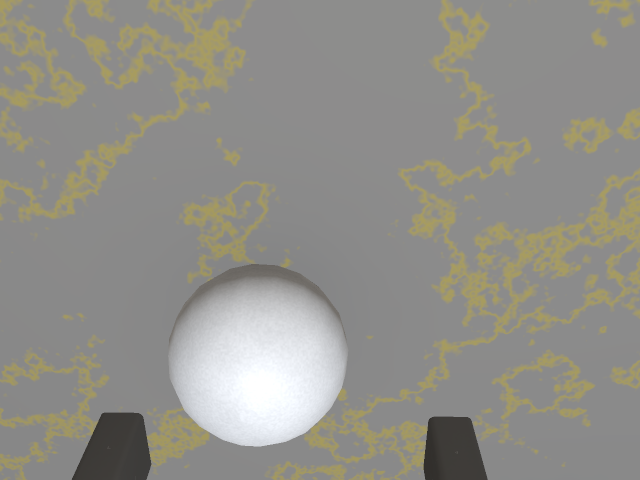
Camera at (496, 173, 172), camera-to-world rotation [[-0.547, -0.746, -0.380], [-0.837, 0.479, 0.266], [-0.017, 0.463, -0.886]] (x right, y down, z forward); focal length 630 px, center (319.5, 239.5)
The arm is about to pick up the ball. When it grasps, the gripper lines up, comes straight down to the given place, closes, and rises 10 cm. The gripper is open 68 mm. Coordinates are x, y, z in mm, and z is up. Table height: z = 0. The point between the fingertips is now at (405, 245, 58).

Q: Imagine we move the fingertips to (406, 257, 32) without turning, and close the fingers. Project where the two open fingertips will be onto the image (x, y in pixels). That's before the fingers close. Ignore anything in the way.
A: (138, 386) and (375, 389)

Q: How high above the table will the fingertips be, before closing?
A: 32 mm

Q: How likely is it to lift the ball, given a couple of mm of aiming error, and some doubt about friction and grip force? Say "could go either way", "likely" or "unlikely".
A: could go either way

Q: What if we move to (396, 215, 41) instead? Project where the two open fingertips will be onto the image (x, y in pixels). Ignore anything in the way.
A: (274, 365) and (533, 368)
